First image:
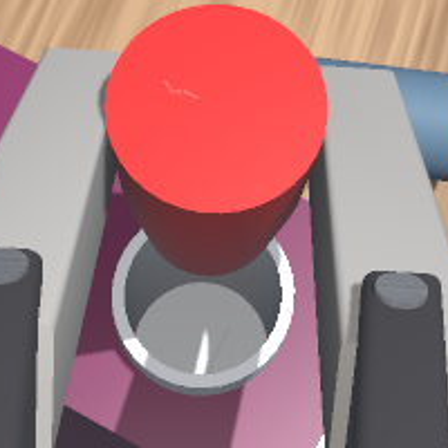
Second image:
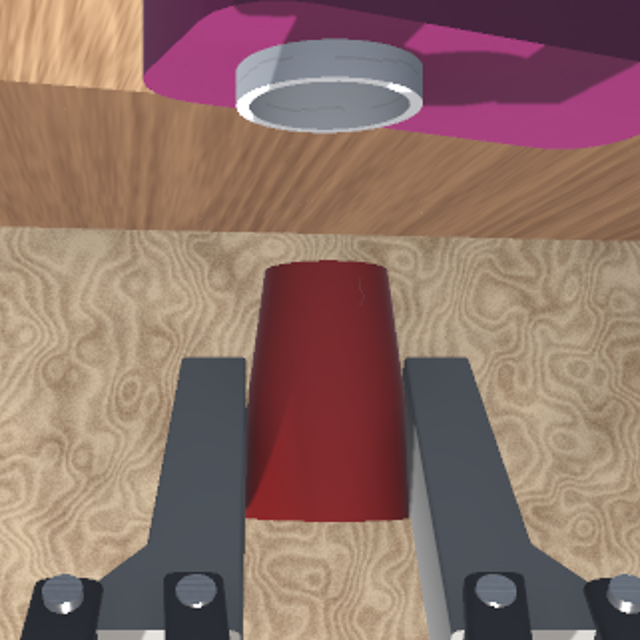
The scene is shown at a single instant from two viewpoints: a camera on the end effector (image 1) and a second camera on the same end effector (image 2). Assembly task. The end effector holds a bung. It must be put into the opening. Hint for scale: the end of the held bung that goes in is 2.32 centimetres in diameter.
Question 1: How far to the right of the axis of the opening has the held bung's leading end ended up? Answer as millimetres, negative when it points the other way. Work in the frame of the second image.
-1
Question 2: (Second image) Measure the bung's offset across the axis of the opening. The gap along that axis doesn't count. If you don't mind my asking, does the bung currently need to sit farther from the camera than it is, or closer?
closer
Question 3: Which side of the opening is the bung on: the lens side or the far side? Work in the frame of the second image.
the far side
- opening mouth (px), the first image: (203, 292)
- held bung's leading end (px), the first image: (210, 207)
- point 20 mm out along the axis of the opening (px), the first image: (205, 251)
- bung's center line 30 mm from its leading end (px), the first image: (215, 125)
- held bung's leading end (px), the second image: (325, 271)
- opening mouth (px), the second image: (329, 107)
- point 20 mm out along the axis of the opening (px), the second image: (329, 243)
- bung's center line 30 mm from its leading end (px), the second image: (326, 473)
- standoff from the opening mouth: 23 mm
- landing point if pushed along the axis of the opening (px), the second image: (325, 117)
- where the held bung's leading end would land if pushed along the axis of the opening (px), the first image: (207, 259)
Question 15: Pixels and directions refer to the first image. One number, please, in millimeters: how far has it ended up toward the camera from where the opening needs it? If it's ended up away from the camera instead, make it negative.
-5 mm
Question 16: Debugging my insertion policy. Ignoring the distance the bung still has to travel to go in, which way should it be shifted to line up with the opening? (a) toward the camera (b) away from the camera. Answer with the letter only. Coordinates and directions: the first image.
a
